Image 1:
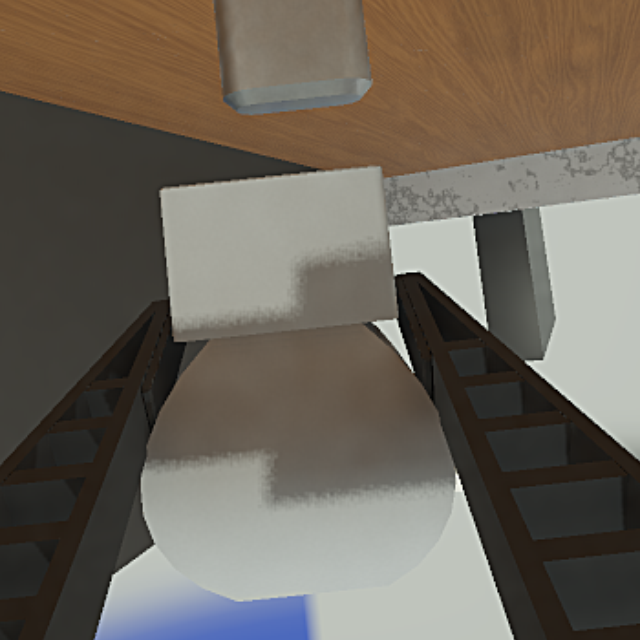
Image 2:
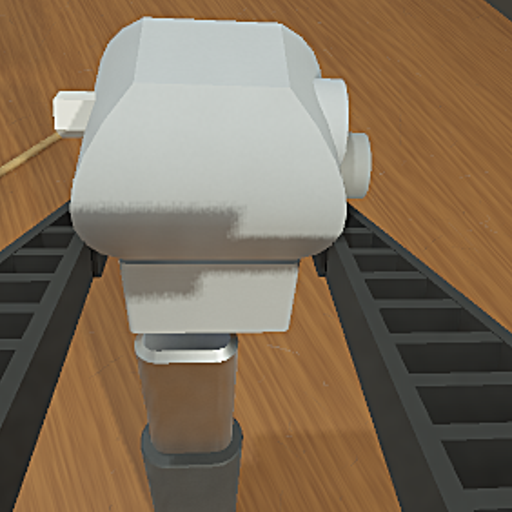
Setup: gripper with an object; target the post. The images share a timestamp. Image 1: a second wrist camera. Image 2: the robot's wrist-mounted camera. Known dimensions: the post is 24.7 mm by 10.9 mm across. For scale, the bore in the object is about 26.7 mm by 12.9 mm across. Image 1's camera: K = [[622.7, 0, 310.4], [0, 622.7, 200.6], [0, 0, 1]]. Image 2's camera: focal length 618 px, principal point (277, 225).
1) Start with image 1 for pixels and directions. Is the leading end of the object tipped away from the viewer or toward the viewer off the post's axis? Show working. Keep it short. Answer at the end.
If it were straight, the object would be seen about 82° from end-on
It's seen about 85° from end-on
Its rear end leans 85 - 82 = 3° away from the viewer, so its leading end points toward the viewer
Final answer: Toward
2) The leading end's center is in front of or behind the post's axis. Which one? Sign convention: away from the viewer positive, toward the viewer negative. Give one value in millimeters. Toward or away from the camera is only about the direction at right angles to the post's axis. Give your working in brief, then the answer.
Image 1: leading end at (274, 182), post at (299, 104)
Image 2: leading end at (210, 294), post at (186, 337)
Let g be the gap along the axis, d the offset away from image 1's camera, and s the offset to the right in image 1
s ≈ -5.5 mm
In image 1 it looks 12.4 mm out along the axis: 0.97 g + 0.25 d + 0.01 s = 12.4
In image 2 it looks 9.2 mm out along the axis: 0.51 g + 0.85 d + 0.09 s = 9.2
Solving: g = 11.7 mm, d = 4.4 mm
Final answer: 4.4
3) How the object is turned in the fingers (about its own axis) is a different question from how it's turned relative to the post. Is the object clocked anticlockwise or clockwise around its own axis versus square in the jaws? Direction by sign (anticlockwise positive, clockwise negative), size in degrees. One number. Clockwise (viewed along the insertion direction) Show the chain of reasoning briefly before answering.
Across its leading end, its midline runs from (172, 192) to (376, 171)
Square in the fingers, that would run from (172, 192) to (376, 171)
So it's rolled about 0°
Final answer: 0
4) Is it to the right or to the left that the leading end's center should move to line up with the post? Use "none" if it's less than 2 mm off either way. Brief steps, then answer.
Leading end at (274, 182), post at (299, 104)
Gap along the axis ≈ 11.7 mm
Pushed straight on, it lands at (267, 114)
Its miss has a component of 32.6 px to the left
Scale that way ≈ 5.97 px/mm
Offset = 32.6 / 5.97 = 5.5 mm
Final answer: Right
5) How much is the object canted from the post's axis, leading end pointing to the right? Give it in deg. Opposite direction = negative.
0
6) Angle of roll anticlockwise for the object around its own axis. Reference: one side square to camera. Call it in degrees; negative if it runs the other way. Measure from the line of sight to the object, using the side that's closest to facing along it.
3
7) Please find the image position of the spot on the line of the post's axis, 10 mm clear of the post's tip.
(305, 164)
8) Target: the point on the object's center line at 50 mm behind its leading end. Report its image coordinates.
(305, 483)
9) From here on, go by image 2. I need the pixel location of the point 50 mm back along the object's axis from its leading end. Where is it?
(212, 116)
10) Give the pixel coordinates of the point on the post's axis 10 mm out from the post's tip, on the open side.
(185, 314)
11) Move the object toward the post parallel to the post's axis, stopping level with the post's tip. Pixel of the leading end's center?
(210, 322)
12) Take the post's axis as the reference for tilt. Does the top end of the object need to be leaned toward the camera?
Yes
